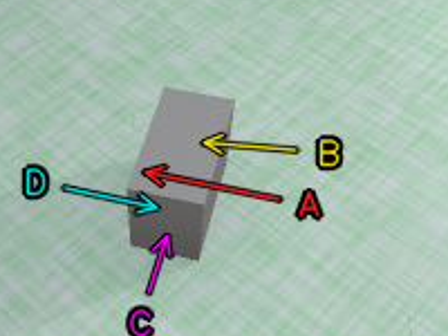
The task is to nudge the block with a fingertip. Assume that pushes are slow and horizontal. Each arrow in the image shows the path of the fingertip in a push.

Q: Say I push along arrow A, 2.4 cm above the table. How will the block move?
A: It slides, and turns clockwise by about 45° (seen from above).
